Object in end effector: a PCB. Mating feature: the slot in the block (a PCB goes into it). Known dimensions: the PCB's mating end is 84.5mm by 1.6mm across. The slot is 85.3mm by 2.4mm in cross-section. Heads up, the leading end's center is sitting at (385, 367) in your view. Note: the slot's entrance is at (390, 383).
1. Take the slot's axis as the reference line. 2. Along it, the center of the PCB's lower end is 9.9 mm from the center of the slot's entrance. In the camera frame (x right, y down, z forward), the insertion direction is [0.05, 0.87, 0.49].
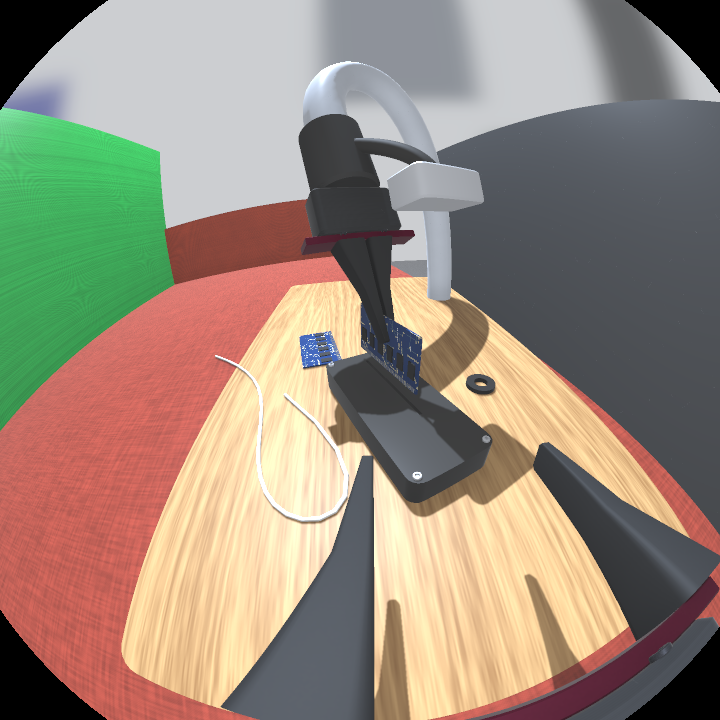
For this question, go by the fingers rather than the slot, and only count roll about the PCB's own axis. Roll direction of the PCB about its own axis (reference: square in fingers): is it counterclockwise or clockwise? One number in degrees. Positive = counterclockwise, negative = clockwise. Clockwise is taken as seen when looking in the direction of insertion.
0
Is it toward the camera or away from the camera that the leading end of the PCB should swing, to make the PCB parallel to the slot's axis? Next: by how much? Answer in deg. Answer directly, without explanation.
Away, 1°
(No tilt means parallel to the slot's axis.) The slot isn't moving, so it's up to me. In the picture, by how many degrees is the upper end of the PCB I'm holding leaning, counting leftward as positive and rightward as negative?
-2°
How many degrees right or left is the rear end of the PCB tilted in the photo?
2° right.
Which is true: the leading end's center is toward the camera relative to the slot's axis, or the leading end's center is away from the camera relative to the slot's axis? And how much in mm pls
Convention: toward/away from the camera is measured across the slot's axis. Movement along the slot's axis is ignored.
Away, 8.3 mm
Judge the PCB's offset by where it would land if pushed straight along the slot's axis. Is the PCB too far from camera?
Yes
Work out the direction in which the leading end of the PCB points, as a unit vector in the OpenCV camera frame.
[0.01, 0.88, 0.47]
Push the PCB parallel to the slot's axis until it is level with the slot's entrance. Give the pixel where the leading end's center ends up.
(385, 378)
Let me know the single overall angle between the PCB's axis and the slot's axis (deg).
2°
